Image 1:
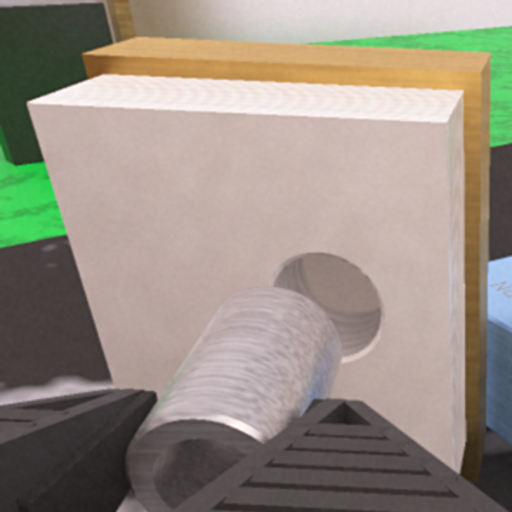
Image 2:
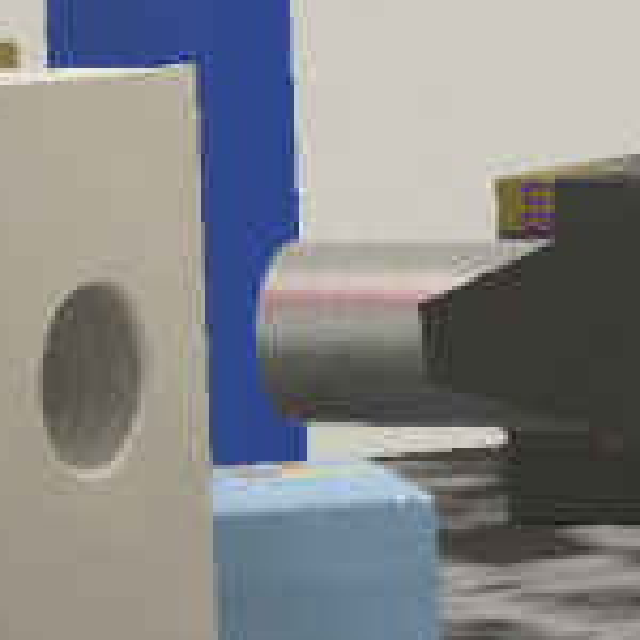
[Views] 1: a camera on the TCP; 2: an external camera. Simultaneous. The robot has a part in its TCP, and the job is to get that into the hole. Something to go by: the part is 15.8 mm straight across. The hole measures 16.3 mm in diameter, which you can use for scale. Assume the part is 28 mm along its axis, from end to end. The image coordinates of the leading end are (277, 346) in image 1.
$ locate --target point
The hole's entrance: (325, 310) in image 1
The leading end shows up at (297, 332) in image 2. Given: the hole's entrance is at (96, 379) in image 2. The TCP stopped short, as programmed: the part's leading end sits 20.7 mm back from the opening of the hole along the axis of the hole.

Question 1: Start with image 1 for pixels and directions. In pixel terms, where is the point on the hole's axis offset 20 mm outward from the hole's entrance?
(286, 375)
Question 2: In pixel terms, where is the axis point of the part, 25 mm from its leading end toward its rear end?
(220, 464)
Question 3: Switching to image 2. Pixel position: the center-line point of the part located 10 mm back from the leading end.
(403, 333)
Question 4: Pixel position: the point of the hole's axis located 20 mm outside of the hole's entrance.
(294, 382)
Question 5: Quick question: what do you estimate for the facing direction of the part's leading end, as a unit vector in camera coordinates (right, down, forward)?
[-0.94, 0.02, 0.34]
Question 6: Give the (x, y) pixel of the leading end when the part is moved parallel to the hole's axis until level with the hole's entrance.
(92, 330)
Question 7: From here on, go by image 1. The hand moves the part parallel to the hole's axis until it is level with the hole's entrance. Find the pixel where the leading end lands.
(319, 281)
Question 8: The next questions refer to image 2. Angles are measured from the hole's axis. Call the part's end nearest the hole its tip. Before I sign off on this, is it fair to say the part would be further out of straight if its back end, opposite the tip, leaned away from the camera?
Yes
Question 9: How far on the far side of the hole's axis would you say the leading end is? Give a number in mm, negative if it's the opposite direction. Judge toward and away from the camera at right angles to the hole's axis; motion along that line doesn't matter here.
-0.9
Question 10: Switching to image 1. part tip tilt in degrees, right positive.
-4
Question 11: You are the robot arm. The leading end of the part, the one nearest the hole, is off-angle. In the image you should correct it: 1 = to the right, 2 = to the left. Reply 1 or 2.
1
